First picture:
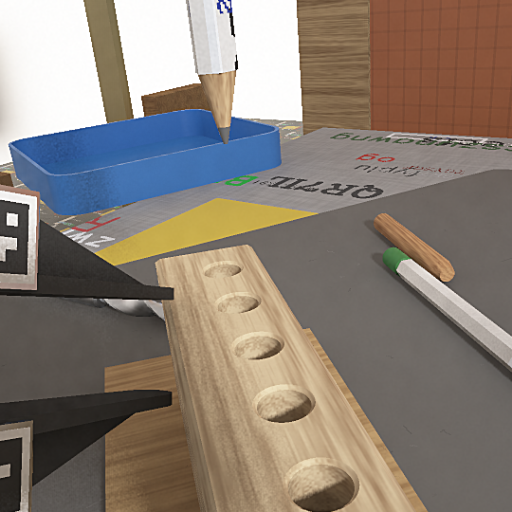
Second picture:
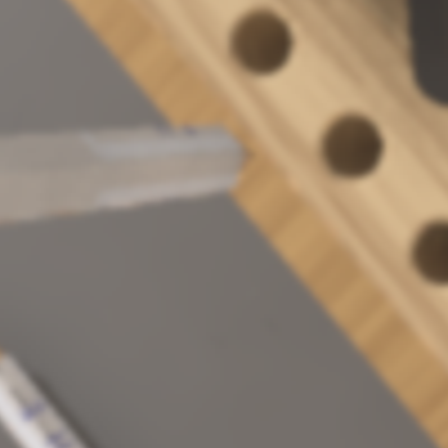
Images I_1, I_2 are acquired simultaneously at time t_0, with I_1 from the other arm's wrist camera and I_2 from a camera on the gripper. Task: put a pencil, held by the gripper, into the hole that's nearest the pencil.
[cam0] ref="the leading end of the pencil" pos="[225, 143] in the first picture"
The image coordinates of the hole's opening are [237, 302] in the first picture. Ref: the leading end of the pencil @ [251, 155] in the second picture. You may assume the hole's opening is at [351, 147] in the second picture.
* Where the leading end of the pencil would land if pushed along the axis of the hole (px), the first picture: [243, 303]
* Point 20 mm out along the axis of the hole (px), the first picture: [228, 221]
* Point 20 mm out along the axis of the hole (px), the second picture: [306, 152]

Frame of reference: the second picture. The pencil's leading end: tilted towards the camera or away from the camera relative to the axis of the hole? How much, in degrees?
0.9° away
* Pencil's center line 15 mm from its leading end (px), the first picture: [216, 67]

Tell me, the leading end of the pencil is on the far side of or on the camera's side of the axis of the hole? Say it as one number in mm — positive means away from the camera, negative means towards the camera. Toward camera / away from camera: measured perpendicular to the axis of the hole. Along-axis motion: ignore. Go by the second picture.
2

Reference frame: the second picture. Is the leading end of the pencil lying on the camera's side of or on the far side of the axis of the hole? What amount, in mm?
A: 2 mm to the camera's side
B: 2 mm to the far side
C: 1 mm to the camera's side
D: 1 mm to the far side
B
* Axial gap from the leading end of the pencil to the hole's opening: 37 mm
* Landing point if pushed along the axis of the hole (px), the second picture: [341, 146]
